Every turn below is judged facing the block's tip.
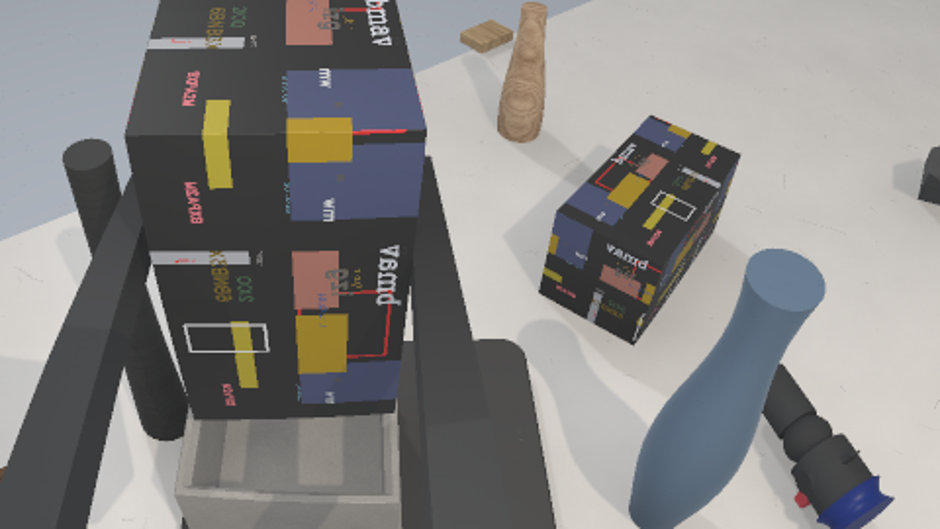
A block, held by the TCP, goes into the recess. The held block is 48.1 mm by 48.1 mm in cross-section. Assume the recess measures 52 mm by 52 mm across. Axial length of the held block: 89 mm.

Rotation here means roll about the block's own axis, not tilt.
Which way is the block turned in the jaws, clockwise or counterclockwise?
Clockwise
